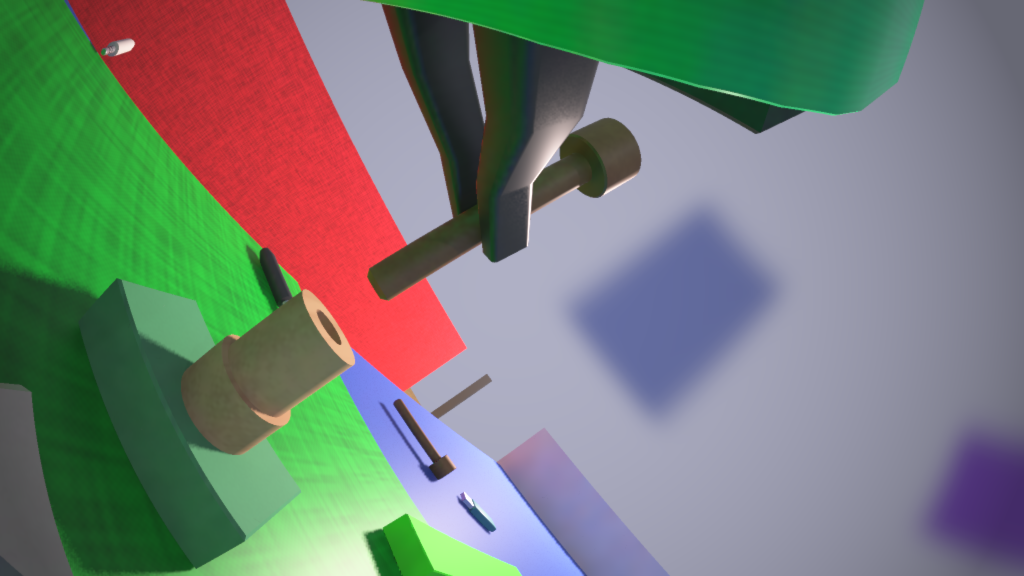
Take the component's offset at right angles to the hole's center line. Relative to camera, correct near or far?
Near
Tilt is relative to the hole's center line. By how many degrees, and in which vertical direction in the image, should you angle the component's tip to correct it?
1.9° down
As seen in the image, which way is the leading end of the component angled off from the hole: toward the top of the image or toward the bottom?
top
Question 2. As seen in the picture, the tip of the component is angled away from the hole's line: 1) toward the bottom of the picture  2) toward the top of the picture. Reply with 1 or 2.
2
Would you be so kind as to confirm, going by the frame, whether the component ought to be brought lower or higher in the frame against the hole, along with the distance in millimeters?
Lower, 1.5 mm
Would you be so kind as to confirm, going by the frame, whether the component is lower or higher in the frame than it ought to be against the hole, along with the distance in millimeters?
Higher, 1.5 mm
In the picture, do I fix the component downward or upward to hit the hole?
Fix it downward in the picture.
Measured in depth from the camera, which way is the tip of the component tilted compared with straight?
Toward the camera
